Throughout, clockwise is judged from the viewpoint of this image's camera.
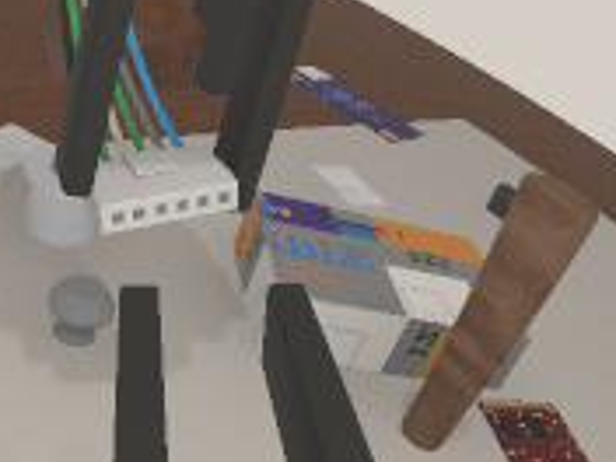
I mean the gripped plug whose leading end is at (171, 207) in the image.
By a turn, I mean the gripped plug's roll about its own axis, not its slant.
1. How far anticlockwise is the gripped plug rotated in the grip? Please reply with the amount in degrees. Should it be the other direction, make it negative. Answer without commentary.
15.7
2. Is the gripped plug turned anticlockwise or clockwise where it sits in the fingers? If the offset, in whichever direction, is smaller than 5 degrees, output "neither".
anticlockwise
